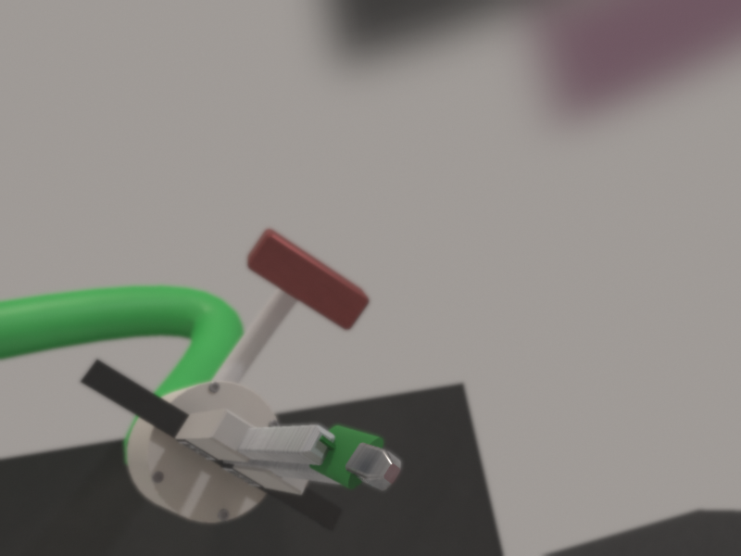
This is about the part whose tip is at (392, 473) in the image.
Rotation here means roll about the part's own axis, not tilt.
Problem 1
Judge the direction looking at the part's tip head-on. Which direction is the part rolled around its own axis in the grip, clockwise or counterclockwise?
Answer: clockwise
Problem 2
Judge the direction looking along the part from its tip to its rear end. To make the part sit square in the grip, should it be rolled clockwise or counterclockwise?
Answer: counterclockwise
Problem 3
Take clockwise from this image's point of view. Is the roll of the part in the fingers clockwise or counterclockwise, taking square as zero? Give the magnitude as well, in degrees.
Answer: clockwise, 4°
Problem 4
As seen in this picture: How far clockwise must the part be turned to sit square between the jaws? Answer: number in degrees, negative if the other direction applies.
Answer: -4
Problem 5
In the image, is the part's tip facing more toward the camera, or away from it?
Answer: toward
